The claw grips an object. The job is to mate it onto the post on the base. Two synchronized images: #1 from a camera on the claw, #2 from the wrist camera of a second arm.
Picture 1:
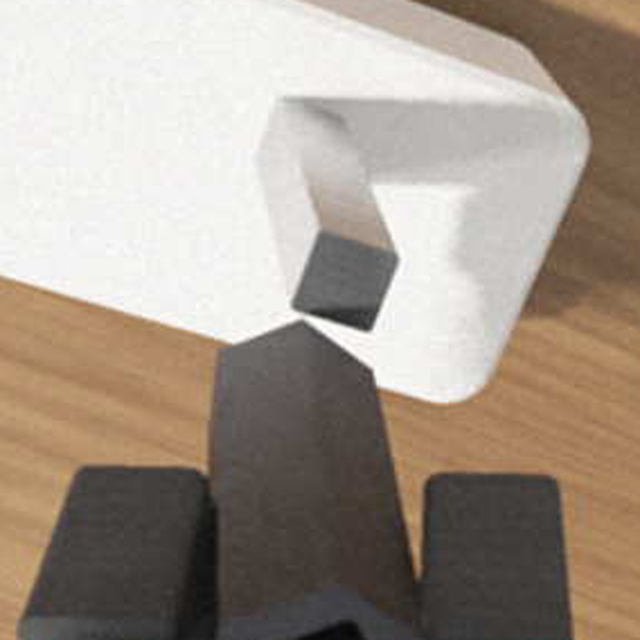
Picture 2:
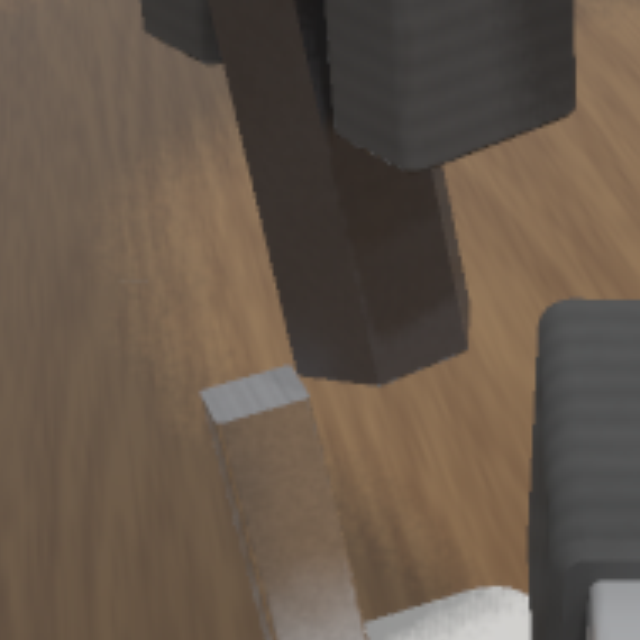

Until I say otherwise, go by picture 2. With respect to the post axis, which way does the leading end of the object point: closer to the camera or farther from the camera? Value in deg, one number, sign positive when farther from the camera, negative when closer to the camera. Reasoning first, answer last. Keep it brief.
If it were straight, the object would be seen about 68° from end-on
It's seen about 65° from end-on
Its rear end leans 68 - 65 = 3° closer to the camera, so its leading end points farther from the camera
Final answer: 3

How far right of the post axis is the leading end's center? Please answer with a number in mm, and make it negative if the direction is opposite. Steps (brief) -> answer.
Leading end at (385, 343), post at (254, 393)
Gap along the axis ≈ 1.3 mm
Pushed straight on, it lands at (389, 360)
Its miss has a component of 139.5 px right
Scale that way ≈ 15.24 px/mm
Offset = 139.5 / 15.24 = 9.2 mm
Final answer: 9.2

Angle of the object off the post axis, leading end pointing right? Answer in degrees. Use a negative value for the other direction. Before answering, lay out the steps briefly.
Leading end at (385, 343)
20 mm back along its center line: (323, 57)
If it were straight, that would be at (320, 52)
The difference has a component of 1.8 px right
At about 16.11 px/mm, that's 1.8 / 16.11 = 0.1 mm
Its rear end leans asin(0.1 / 20) = 0° that way
Final answer: 0
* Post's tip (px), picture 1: (345, 283)
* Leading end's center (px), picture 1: (290, 399)
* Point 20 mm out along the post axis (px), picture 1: (387, 412)
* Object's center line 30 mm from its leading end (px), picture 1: (312, 626)
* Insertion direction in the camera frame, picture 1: [-0.18, -0.54, 0.82]
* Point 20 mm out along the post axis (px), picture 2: (181, 106)
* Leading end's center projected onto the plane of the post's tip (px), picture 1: (288, 391)
